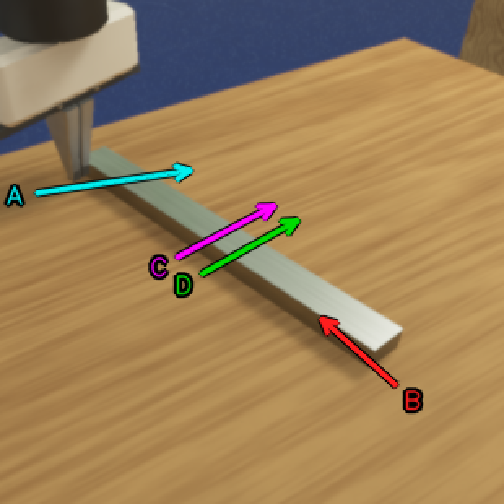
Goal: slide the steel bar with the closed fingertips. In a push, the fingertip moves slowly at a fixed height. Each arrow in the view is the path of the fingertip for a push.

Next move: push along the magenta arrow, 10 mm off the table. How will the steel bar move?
It slides, and turns counterclockwise by about 25° (seen from above).
